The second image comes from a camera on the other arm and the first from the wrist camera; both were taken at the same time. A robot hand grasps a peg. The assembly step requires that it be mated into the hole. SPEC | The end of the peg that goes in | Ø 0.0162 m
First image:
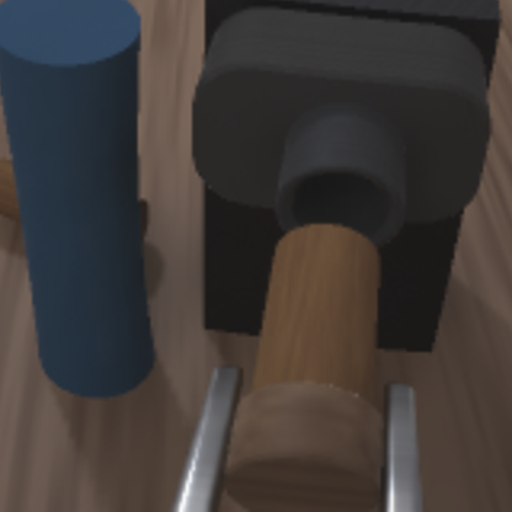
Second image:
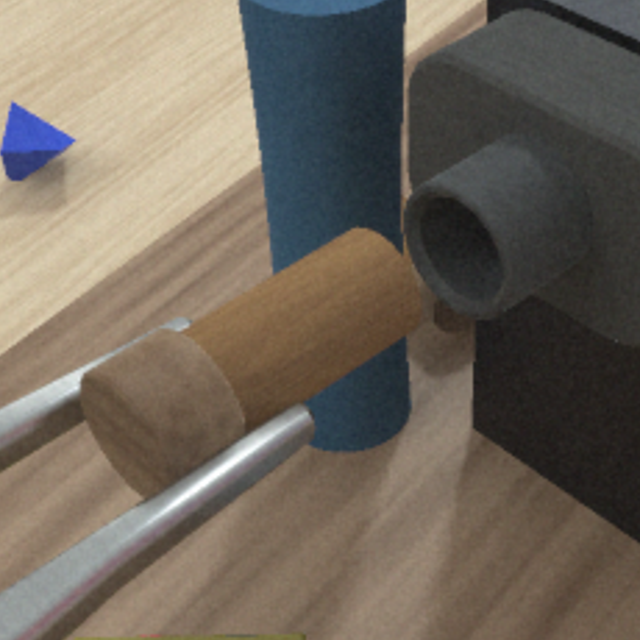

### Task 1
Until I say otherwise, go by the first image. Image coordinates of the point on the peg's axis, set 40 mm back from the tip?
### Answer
(303, 474)
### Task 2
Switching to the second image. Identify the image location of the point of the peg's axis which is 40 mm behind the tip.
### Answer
(144, 428)
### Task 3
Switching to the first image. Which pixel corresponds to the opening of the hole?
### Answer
(339, 213)
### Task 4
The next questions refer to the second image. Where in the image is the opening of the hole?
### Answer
(454, 254)
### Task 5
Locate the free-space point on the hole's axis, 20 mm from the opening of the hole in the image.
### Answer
(351, 319)
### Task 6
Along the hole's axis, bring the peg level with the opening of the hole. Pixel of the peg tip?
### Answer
(448, 238)
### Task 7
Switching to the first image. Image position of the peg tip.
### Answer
(326, 260)
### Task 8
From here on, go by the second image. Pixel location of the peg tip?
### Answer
(380, 281)
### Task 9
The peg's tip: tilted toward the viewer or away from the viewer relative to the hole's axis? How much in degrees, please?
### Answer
0°
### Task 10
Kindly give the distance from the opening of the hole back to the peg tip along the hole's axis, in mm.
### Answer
13.4 mm
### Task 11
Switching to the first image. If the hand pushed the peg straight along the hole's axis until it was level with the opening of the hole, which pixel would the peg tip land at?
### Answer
(333, 203)
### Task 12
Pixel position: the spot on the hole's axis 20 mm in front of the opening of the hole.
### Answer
(330, 300)
